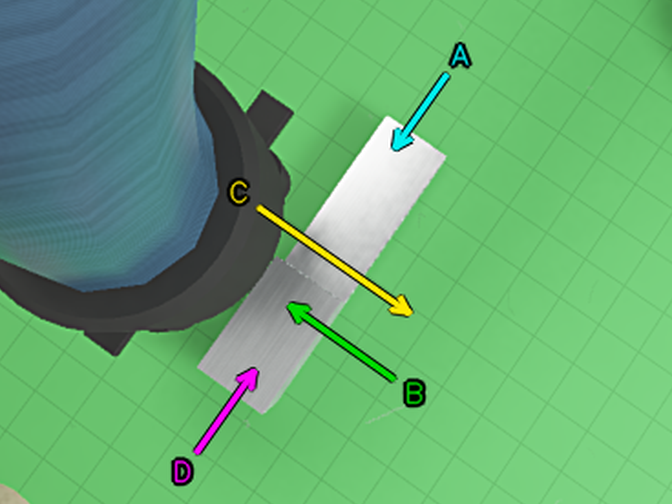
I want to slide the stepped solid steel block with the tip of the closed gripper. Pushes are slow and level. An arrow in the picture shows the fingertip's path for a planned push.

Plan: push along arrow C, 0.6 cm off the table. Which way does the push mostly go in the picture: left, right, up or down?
right

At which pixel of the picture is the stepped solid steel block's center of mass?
(307, 290)

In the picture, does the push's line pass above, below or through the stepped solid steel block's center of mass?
Above it

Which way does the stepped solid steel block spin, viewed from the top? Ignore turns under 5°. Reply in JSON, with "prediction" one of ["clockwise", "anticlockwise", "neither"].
{"prediction": "clockwise"}
